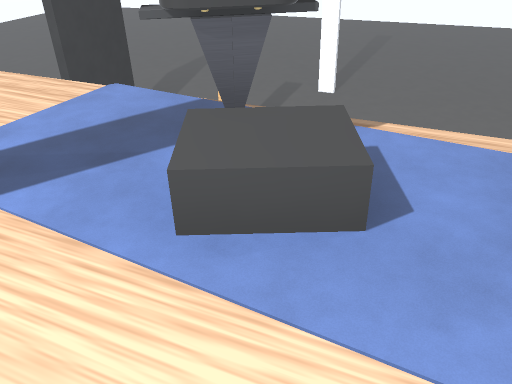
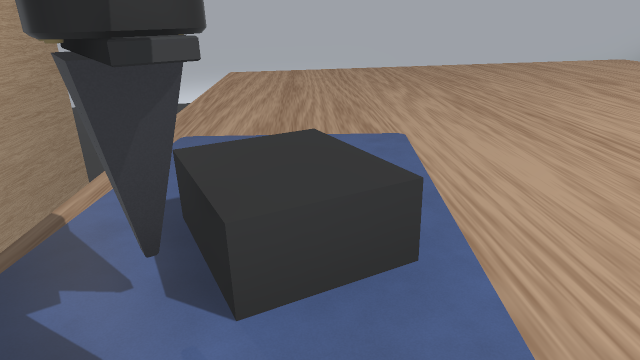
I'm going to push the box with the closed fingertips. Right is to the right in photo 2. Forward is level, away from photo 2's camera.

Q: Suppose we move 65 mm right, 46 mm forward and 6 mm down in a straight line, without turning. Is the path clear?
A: No
